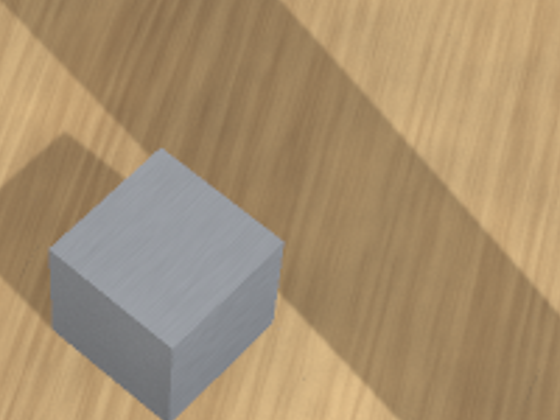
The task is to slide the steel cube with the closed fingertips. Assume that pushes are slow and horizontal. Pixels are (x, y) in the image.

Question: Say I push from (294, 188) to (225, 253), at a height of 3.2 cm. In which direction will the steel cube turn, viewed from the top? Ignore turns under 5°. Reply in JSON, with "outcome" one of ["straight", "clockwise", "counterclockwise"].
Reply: {"outcome": "clockwise"}
